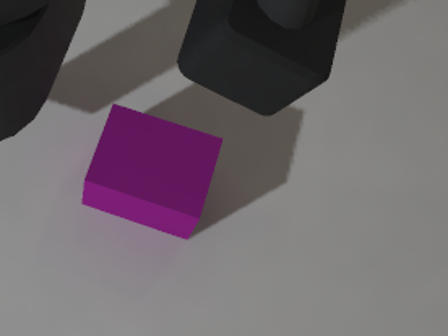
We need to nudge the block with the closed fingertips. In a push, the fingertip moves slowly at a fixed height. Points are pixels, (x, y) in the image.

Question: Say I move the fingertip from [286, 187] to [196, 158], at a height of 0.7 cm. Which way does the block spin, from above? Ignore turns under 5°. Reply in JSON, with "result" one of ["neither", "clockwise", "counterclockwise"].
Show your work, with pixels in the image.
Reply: In the image, it goes mostly left.
The center of mass is at [150, 172]. Projected to the push's height, it's at [148, 178].
The push's line passes above the center of mass.
Pushing left, above the center of mass, turns it counterclockwise.
Answer: {"result": "counterclockwise"}
